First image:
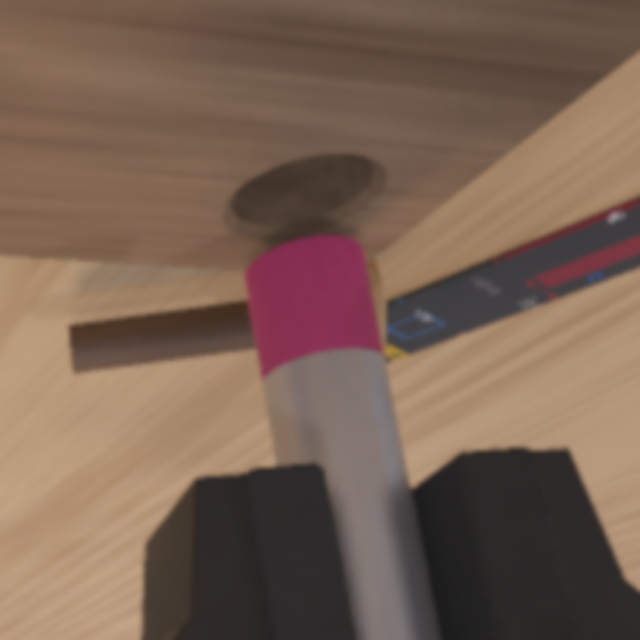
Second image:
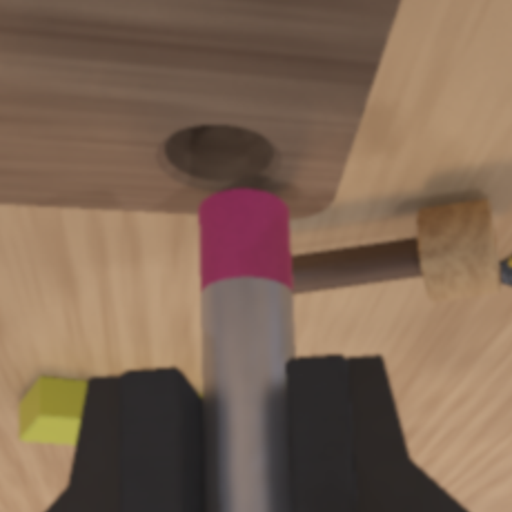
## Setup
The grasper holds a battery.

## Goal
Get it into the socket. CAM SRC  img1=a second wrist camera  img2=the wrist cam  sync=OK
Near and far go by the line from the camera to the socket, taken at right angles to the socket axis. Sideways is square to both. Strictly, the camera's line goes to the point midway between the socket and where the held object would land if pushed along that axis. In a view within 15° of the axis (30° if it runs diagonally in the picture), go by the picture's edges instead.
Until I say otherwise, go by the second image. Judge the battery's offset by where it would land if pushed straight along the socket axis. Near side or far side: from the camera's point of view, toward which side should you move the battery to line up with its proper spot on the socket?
Near side
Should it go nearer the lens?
Yes
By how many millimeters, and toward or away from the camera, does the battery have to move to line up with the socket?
6 mm toward the camera.
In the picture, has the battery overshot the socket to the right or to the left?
It has overshot to the right.
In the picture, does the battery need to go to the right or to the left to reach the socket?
It needs to go to the left.
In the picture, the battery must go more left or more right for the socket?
More left
